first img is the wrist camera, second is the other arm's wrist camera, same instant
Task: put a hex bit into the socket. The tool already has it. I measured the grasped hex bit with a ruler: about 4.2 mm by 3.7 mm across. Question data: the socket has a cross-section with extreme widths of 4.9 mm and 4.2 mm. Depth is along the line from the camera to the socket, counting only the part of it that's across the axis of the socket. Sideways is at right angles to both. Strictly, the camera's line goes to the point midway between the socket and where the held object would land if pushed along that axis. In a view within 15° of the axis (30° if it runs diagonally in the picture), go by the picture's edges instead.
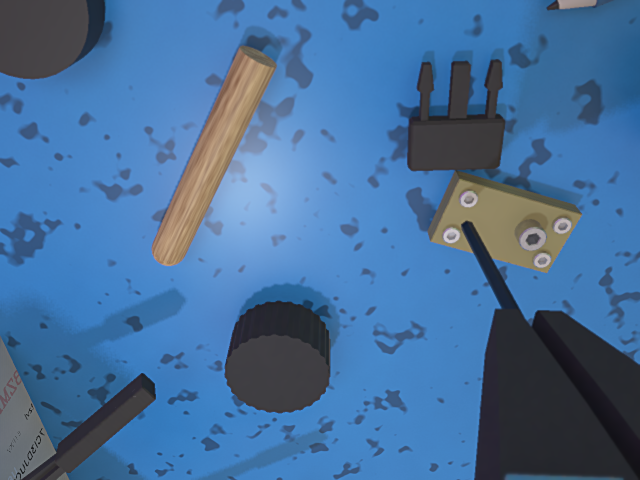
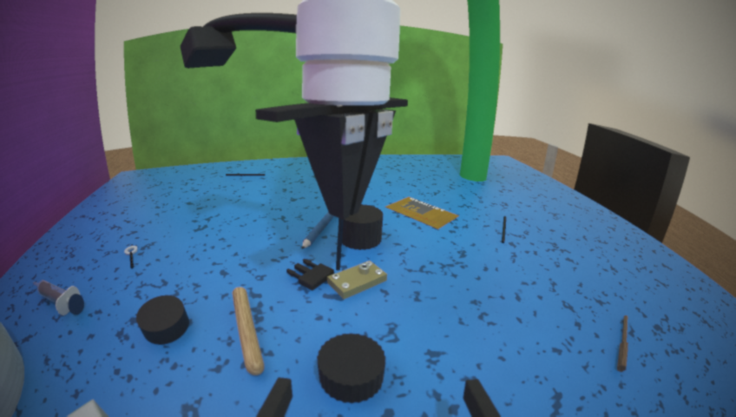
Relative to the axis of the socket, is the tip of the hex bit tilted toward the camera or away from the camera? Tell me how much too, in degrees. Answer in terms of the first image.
toward, 3.0°
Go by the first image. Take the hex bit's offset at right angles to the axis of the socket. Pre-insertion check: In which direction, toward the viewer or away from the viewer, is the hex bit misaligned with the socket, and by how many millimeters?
Toward the viewer, 20.4 mm
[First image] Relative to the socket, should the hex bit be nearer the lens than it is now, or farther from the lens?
Farther
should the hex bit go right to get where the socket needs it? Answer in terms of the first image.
yes
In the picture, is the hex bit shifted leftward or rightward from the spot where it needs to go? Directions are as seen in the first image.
It's shifted leftward.
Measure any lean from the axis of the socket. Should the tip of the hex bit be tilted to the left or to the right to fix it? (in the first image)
The tip should be tilted to the right.
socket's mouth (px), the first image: (533, 239)
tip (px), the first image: (466, 225)
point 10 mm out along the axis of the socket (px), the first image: (542, 255)
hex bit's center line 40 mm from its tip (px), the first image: (505, 299)
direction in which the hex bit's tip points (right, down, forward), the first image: [-0.05, -0.53, 0.85]
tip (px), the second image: (337, 269)
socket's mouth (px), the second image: (364, 265)
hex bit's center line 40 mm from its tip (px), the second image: (340, 226)
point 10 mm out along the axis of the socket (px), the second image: (364, 256)
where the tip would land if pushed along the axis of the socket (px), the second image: (337, 275)
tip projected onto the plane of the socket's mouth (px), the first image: (463, 217)
